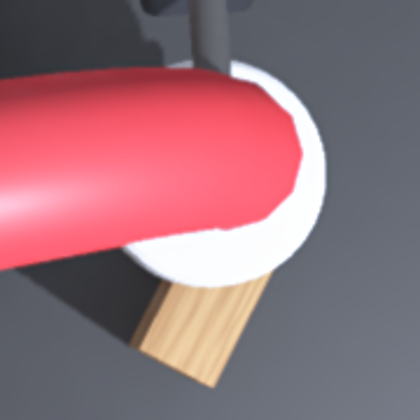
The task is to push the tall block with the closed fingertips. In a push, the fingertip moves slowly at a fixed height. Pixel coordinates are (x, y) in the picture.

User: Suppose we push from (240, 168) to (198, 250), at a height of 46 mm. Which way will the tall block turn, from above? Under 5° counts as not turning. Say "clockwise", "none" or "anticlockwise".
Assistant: anticlockwise
